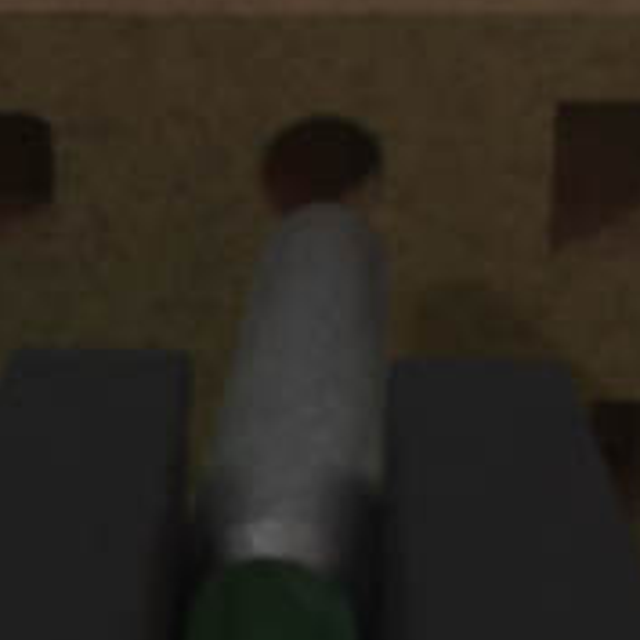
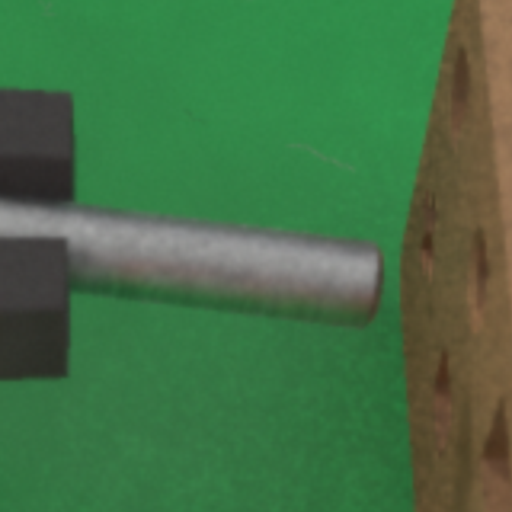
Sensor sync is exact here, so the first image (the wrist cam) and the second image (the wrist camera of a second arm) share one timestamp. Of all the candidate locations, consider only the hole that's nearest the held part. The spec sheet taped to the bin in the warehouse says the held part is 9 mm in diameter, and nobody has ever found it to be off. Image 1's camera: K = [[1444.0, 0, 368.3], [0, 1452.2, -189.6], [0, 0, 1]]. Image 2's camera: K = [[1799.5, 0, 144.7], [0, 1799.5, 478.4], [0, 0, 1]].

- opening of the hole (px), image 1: [325, 180]
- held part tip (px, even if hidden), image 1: [326, 262]
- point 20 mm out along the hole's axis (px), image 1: [325, 322]
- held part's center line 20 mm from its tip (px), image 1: [305, 402]
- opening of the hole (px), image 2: [477, 279]
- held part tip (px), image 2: [376, 286]
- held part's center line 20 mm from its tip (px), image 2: [181, 261]
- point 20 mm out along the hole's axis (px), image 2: [278, 276]
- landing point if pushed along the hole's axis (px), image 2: [475, 287]
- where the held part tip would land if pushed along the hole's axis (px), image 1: [326, 197]
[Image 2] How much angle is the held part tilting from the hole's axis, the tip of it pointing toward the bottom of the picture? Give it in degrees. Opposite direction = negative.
6
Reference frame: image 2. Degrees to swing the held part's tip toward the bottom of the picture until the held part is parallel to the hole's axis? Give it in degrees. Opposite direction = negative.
-6
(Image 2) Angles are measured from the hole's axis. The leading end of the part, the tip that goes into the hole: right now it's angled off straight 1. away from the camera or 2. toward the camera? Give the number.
1
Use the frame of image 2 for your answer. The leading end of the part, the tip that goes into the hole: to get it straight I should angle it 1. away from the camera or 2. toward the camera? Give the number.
2
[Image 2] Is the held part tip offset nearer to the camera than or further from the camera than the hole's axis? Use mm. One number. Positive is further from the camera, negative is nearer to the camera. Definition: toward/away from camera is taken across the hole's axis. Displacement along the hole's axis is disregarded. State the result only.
1.0
